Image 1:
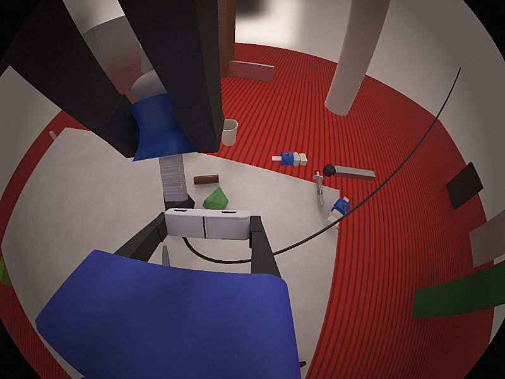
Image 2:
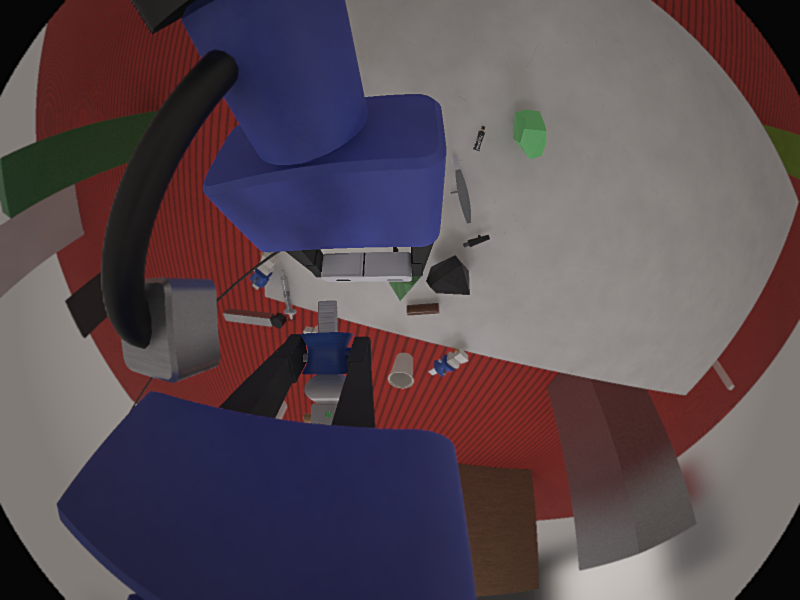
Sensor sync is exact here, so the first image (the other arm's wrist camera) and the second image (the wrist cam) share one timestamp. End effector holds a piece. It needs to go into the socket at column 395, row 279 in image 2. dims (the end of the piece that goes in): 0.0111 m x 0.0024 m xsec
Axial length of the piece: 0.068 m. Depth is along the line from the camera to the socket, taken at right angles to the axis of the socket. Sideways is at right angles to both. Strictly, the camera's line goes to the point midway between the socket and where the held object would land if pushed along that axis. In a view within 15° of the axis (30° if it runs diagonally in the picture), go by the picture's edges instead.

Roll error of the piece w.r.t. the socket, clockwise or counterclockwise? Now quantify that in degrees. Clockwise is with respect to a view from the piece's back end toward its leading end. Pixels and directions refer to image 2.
clockwise, 4°
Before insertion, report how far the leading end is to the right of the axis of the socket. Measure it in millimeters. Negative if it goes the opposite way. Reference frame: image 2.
-43.4
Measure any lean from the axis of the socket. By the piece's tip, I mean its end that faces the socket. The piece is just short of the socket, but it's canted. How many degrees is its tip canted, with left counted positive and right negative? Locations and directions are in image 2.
+4°
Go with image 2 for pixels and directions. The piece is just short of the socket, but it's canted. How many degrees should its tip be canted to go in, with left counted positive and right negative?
-4°
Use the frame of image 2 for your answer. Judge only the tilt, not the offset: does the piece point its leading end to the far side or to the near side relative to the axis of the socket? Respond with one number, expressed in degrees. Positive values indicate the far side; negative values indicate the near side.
3
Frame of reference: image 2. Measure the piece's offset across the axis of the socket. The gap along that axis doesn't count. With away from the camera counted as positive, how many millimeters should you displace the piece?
60.7 mm
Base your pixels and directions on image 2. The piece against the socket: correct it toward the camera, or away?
away
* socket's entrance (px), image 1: [180, 210]
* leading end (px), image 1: [175, 200]
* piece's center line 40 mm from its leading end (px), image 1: [165, 102]
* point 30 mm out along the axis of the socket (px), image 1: [177, 175]
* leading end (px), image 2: [326, 301]
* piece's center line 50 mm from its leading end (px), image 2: [330, 393]
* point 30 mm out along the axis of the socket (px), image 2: [394, 318]
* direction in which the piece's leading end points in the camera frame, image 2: [-0.06, -0.98, 0.20]
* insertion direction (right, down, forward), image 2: [0.02, -0.99, 0.17]
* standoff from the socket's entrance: 28.3 mm
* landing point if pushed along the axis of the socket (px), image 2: [330, 251]
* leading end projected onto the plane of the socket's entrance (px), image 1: [184, 259]
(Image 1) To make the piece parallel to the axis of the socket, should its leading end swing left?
yes
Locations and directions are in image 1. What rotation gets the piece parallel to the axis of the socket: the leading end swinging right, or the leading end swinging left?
left
